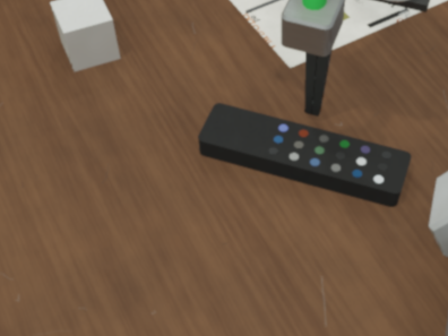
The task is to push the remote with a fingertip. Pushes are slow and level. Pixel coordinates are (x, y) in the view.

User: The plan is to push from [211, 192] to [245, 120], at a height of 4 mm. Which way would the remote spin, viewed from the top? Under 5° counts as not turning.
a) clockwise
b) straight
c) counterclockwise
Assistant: a
